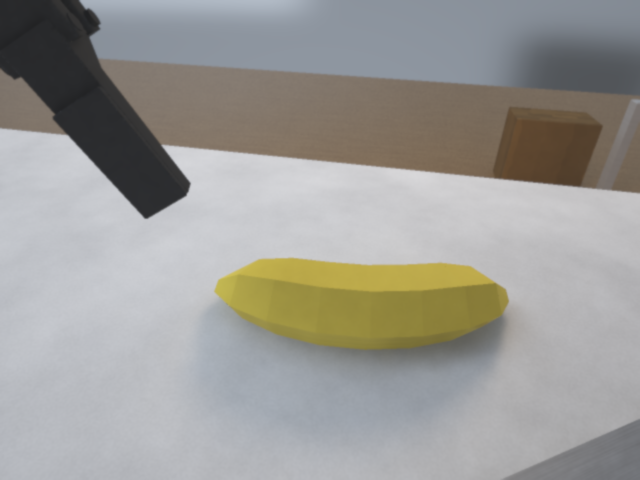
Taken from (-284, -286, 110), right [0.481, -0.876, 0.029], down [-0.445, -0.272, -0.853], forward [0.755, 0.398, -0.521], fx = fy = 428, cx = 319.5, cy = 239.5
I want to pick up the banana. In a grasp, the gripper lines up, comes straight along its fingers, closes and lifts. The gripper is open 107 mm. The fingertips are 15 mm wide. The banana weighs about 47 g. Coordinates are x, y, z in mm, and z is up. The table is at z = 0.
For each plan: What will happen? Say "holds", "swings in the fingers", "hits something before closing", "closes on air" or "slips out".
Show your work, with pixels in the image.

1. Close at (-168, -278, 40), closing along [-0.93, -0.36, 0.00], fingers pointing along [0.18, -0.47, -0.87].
Open fingertips: (526, 415) and (454, 187)
Their height above the table: 40 mm
Way in: clear.
Between the pads: nothing. They close 14 mm short of it.
Answer: closes on air
